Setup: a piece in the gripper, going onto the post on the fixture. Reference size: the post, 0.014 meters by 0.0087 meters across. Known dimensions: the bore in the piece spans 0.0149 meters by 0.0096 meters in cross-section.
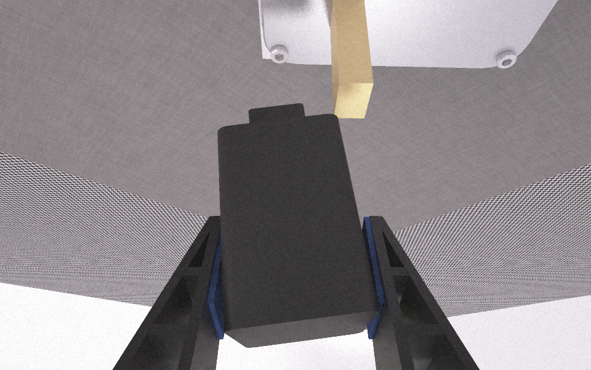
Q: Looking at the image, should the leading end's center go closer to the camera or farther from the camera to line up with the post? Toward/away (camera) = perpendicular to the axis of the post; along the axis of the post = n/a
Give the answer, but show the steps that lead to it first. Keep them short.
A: Leading end at (278, 127), post at (352, 101)
Gap along the axis ≈ 2.9 mm
Pushed straight on, it lands at (278, 119)
Its miss has a component of 16.6 px farther from the camera
Scale that way ≈ 2.34 px/mm
Offset = 16.6 / 2.34 = 7.1 mm
Final answer: closer
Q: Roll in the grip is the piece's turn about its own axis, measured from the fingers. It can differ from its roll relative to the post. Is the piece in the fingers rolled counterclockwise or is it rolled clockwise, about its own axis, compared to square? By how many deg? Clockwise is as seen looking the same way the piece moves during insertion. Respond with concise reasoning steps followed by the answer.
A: Across its leading end, its midline runs from (252, 130) to (303, 124)
Square in the fingers, that would run from (252, 130) to (303, 125)
So it's rolled about 2° counterclockwise
Final answer: 2° counterclockwise
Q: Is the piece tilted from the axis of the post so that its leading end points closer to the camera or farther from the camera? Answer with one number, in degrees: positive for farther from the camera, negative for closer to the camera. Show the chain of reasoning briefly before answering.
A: If it were straight, the piece would be seen about 53° from end-on
It's seen about 54° from end-on
Its rear end leans 54 - 53 = 1° farther from the camera, so its leading end points closer to the camera
Final answer: -1
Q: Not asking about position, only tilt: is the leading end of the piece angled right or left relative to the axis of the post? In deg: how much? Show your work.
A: Leading end at (278, 127)
50 mm back along its center line: (300, 307)
If it were straight, that would be at (270, 308)
The difference has a component of 29.7 px right
At about 4.46 px/mm, that's 29.7 / 4.46 = 6.7 mm
Its rear end leans asin(6.7 / 50) = 8° that way, so its leading end points left
Final answer: 8° left
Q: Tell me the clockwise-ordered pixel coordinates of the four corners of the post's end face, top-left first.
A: (339, 82), (373, 83), (364, 118), (333, 117)
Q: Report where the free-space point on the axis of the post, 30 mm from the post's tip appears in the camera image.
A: (359, 200)
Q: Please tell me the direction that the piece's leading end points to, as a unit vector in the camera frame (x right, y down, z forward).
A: [-0.12, -0.88, 0.47]
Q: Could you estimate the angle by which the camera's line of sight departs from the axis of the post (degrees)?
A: 49
